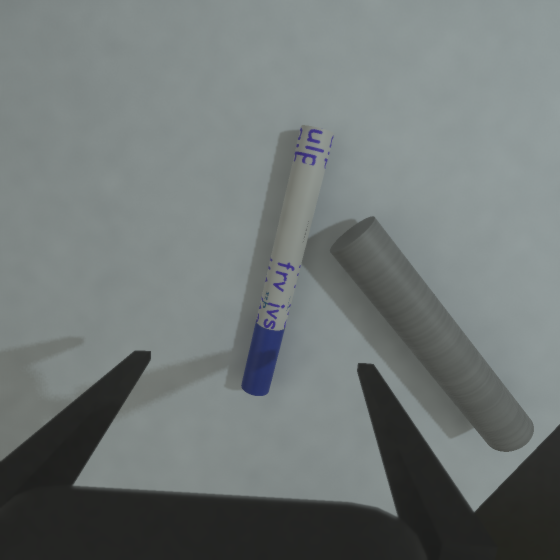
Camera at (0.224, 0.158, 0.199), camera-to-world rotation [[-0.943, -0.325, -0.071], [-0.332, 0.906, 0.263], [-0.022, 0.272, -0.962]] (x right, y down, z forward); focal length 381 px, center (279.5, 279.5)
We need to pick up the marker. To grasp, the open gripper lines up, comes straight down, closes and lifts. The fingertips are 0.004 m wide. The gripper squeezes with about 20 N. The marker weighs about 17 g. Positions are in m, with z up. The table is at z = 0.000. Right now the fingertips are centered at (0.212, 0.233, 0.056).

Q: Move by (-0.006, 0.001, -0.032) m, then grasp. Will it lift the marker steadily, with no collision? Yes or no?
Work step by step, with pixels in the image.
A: Open fingertips: (184, 331) and (356, 341)
Their height above the table: 0.024 m
Way in: clear.
Between the pads: nothing. They close 0.008 m short of it.
Answer: No
